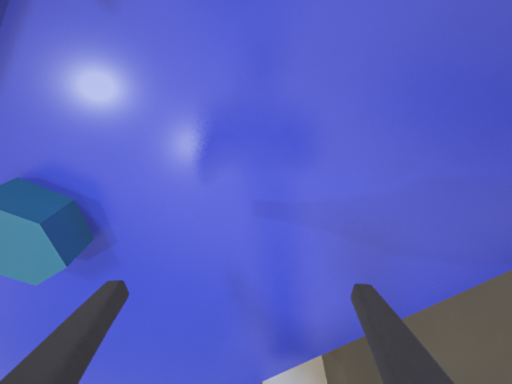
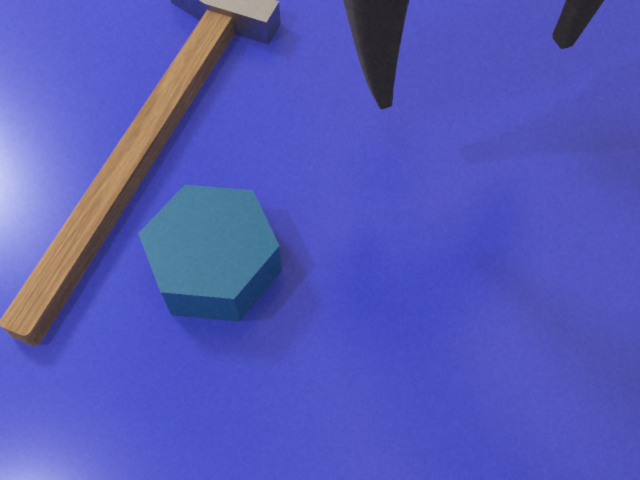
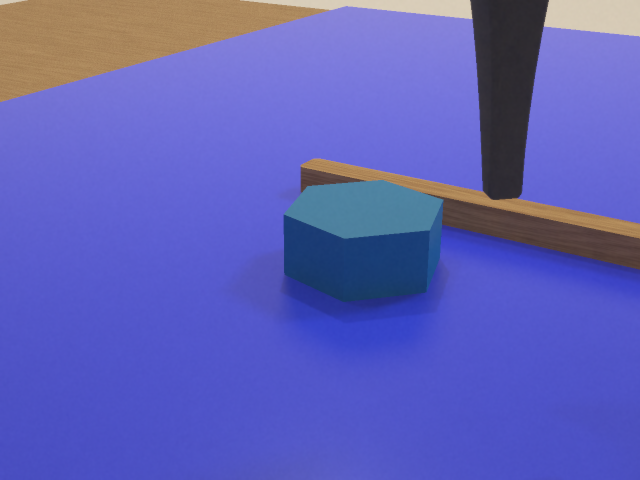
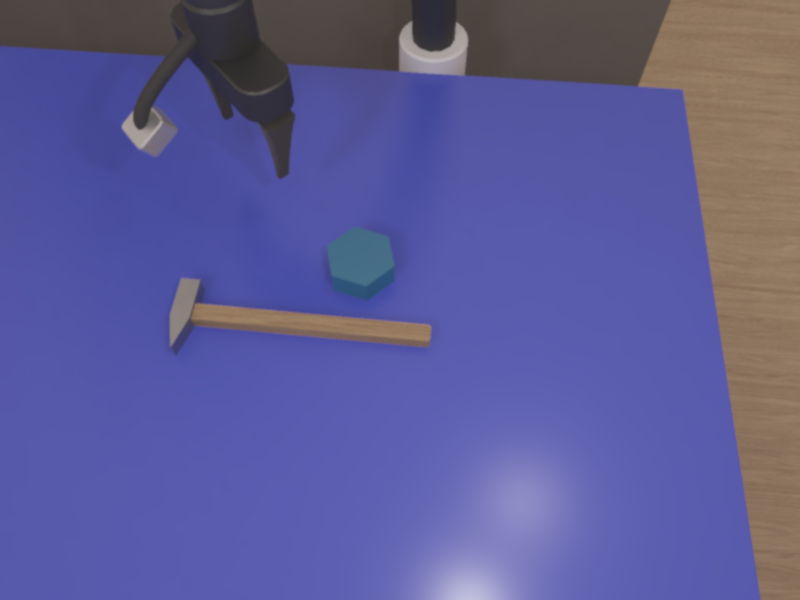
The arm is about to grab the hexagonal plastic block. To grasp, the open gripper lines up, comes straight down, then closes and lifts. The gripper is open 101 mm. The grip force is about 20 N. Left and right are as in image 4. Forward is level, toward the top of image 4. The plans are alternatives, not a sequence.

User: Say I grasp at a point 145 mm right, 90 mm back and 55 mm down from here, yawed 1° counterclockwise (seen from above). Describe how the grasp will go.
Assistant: It slips out as the fingers close.

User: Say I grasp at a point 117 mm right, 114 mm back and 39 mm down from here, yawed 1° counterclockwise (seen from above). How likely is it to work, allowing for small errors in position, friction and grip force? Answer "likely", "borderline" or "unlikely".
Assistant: unlikely

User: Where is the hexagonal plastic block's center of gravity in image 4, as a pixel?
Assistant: [361, 263]

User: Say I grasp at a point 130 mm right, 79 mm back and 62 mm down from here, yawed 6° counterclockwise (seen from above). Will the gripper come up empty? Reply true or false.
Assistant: true

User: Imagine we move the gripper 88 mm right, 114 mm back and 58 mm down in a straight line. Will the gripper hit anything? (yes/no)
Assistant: yes

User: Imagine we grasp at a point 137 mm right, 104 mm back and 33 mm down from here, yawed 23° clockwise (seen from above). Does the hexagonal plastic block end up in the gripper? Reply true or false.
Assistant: false

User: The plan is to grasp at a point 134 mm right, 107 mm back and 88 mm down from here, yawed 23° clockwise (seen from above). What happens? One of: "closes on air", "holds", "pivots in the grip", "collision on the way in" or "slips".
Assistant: collision on the way in

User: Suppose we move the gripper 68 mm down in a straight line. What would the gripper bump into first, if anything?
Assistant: Nothing

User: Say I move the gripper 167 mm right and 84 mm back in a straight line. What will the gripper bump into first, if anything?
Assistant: Nothing
